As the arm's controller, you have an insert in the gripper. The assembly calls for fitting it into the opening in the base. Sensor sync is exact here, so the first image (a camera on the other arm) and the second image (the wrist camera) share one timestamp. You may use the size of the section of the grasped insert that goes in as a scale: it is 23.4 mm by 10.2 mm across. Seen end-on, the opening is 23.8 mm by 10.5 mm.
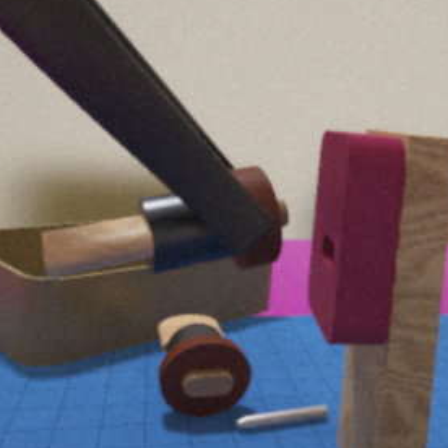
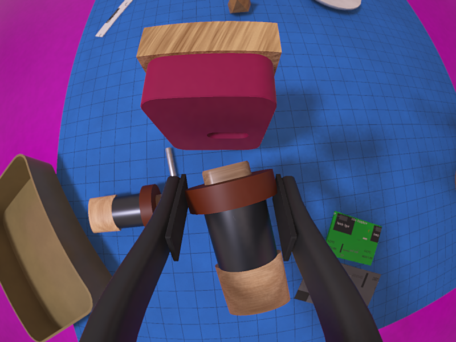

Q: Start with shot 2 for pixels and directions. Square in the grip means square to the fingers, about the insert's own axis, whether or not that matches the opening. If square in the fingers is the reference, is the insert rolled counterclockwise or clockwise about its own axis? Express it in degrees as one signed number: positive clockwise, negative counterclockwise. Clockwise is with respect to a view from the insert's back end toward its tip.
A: -1
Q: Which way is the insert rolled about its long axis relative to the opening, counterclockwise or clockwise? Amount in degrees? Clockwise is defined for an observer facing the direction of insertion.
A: 2° counterclockwise
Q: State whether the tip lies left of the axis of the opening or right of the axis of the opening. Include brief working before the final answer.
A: Tip at (224, 165), opening at (227, 135)
Gap along the axis ≈ 20.4 mm
Pushed straight in, it lands at (225, 126)
Its miss has a component of 2.6 px left
Scale that way ≈ 1.87 px/mm
Offset = 2.6 / 1.87 = 1.4 mm
So: left
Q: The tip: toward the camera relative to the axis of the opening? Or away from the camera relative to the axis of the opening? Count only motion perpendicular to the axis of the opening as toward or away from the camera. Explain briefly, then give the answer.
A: Shot 2: tip at (224, 165), opening at (227, 135)
Shot 1: tip at (278, 210), opening at (327, 251)
Let g be the gap along the axis, d the offset away from shot 2's camera, and s the offset to the right in shot 2
s ≈ -1.4 mm
In shot 2 it looks 14.7 mm out along the axis: 0.95 g + 0.32 d = 14.7
In shot 1 it looks -14.4 mm across the axis (down is positive): 0.97 d + 0.24 s = -14.4
Solving: g = 20.4 mm, d = -14.5 mm
So: toward
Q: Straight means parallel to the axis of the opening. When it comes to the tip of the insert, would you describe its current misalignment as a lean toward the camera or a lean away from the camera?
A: Toward
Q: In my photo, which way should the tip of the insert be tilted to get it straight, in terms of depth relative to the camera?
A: Away from the camera
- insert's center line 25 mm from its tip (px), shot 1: (214, 222)
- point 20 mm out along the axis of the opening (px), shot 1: (276, 248)
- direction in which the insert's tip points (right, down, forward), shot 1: [0.90, -0.13, 0.42]
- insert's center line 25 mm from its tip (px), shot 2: (236, 215)
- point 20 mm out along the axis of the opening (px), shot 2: (227, 170)
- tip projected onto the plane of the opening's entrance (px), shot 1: (330, 213)
